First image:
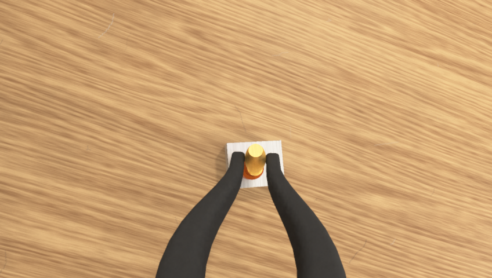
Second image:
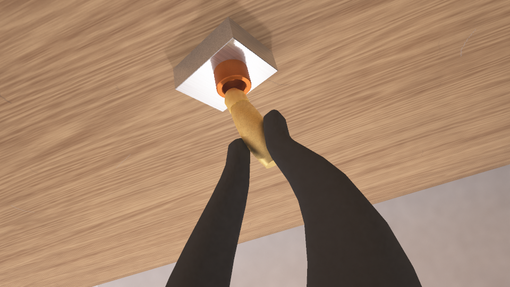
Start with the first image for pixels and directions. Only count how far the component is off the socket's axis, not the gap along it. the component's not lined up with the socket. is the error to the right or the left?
to the right
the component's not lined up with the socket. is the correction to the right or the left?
to the left
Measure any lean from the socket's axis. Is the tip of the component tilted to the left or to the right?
The tip is tilted to the right.
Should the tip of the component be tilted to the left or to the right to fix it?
The tip should be tilted to the left.
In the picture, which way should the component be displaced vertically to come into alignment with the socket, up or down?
Up
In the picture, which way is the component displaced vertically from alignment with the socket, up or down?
Down
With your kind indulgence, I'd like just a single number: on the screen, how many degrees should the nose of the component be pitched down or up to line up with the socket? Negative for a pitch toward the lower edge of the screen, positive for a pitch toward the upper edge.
+13°
